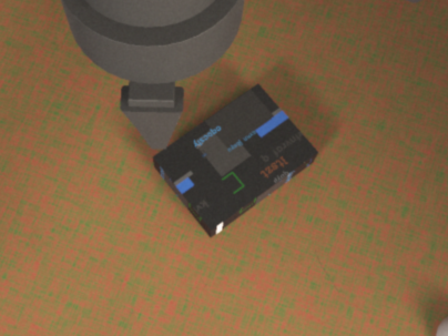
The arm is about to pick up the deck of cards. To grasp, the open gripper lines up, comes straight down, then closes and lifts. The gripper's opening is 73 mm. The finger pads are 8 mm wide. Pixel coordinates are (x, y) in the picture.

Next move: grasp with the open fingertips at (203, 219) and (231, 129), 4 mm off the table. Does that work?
No.
